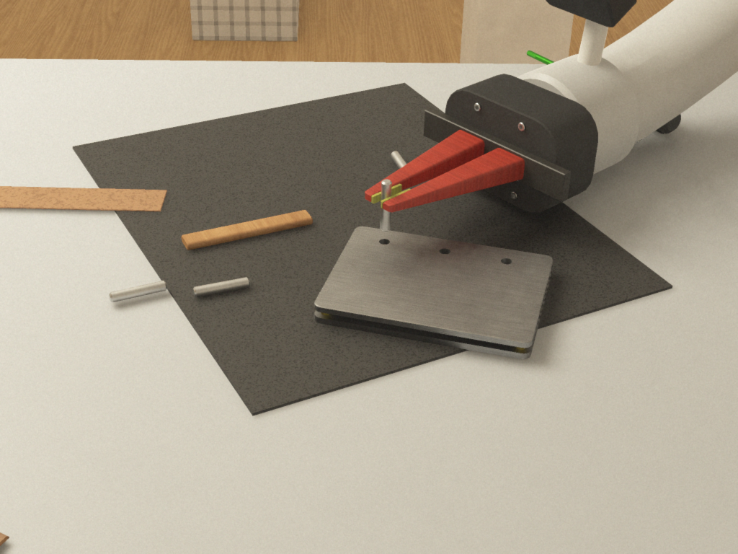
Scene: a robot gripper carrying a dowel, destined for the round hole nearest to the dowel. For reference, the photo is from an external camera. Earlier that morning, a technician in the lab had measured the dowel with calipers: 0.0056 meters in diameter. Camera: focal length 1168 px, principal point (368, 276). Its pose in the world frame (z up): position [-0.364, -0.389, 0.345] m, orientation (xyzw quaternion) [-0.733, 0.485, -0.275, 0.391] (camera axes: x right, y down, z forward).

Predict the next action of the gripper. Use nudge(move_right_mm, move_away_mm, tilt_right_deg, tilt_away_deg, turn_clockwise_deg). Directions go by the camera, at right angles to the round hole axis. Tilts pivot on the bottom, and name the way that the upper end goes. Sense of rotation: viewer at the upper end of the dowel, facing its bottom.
nudge(-0.1, 0.1, 0, 0, 0)
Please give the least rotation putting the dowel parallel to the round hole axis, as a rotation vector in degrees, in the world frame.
[0, 0, 0]
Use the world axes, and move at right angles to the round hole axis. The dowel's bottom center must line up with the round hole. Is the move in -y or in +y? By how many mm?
0.2 mm +y
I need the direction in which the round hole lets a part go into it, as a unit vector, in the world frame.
[0.00, 0.00, -1.00]
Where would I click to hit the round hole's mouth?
(384, 241)
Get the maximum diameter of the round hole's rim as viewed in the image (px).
11
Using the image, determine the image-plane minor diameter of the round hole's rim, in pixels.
6
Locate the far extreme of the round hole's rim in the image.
(384, 238)
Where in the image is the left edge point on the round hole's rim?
(379, 241)
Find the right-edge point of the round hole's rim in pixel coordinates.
(390, 241)
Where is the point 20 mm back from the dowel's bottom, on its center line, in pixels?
(386, 197)
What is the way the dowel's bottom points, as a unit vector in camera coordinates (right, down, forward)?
[-0.02, 0.84, 0.54]
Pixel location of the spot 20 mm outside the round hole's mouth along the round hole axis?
(385, 210)
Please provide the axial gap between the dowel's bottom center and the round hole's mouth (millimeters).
7.8
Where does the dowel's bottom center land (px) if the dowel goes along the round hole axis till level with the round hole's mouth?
(384, 241)
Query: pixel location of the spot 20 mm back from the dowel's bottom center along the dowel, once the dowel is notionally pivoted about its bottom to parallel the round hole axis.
(386, 197)
